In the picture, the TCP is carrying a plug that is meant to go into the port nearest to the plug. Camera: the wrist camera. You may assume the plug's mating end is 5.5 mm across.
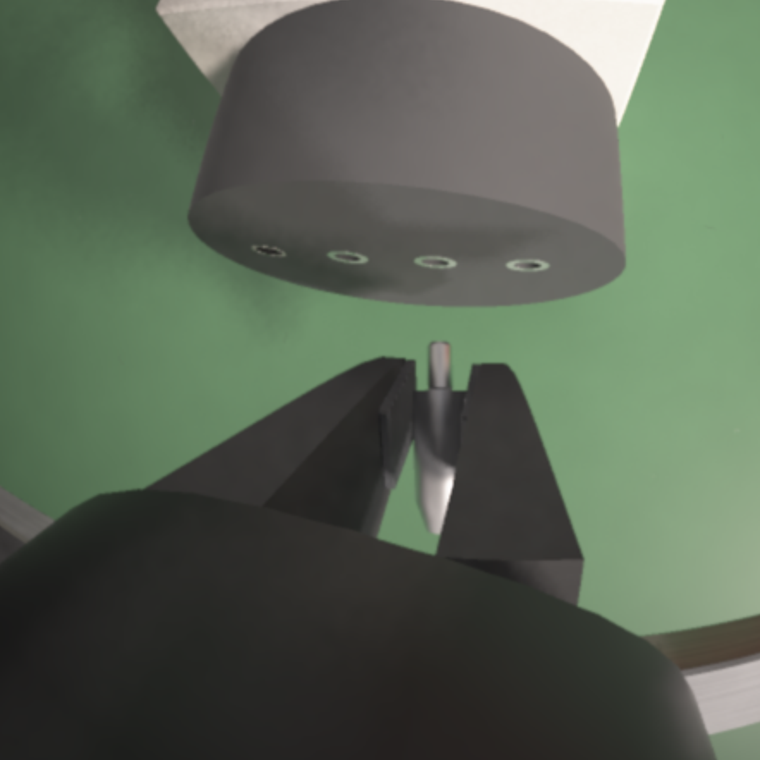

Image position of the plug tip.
(439, 342)
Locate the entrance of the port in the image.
(435, 262)
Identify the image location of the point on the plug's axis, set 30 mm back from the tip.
(442, 476)
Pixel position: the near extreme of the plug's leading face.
(439, 341)
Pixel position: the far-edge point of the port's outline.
(435, 265)
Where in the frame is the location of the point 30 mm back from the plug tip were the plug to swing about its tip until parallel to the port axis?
(434, 475)
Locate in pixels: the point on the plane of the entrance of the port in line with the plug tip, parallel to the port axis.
(444, 266)
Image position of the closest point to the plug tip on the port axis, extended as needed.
(430, 340)
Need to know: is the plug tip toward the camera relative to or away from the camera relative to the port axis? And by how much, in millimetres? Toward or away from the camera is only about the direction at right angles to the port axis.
Away, 3.3 mm
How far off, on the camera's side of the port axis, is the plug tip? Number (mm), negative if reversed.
-3.3
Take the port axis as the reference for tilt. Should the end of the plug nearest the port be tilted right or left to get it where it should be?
right
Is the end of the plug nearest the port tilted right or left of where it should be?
left
